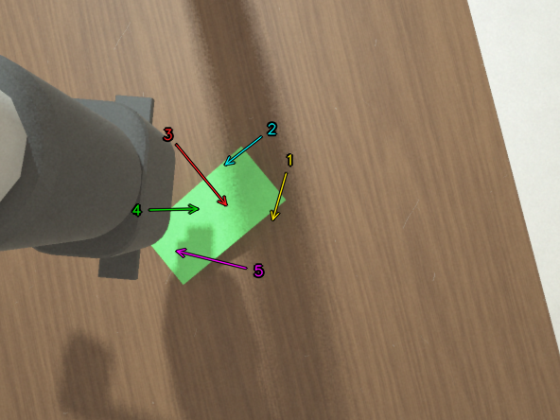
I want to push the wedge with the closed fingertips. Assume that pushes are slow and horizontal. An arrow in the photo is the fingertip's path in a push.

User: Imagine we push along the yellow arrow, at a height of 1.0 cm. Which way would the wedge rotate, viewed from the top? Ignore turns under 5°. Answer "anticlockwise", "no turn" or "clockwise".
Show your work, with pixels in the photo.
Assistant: The push goes from [286, 173] to [272, 219].
In the photo, it goes mostly down.
The center of mass is at [226, 206].
The push's line passes right of the center of mass.
Pushing down, right of the center of mass, turns it clockwise.
Answer: clockwise
